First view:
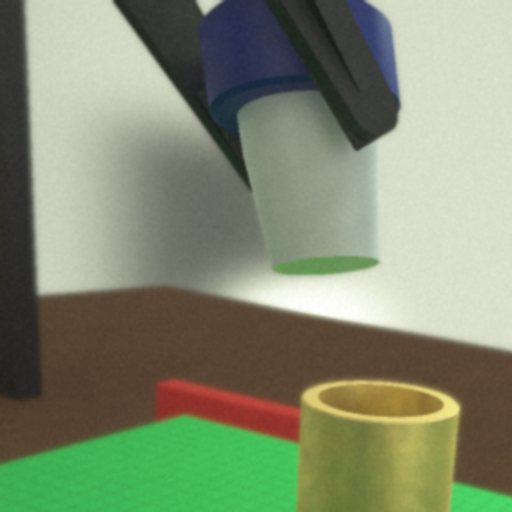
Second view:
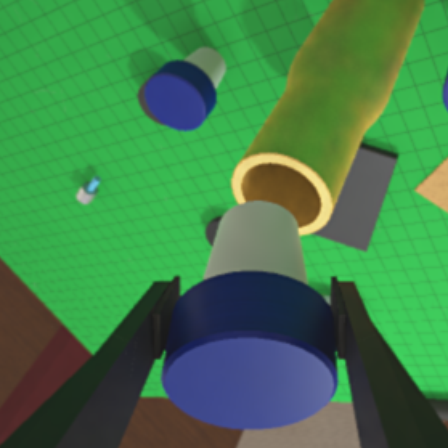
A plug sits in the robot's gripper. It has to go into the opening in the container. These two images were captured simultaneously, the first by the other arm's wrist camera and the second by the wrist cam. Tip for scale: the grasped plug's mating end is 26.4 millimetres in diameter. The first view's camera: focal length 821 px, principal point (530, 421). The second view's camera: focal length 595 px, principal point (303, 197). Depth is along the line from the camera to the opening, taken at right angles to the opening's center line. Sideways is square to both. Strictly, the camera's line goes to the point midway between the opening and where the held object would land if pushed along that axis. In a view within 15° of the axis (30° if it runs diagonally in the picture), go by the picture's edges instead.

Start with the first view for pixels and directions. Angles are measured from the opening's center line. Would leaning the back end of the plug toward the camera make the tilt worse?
No
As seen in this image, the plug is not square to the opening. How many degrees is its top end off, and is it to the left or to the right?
10.1 degrees, to the left
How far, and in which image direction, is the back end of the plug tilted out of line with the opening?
10.1° to the left
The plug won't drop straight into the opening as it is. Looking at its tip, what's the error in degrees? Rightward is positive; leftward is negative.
+10.1°
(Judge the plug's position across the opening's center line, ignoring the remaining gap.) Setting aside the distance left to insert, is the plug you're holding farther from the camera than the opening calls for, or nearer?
Nearer
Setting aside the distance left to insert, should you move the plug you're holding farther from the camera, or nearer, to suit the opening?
Farther
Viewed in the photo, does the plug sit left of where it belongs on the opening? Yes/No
Yes
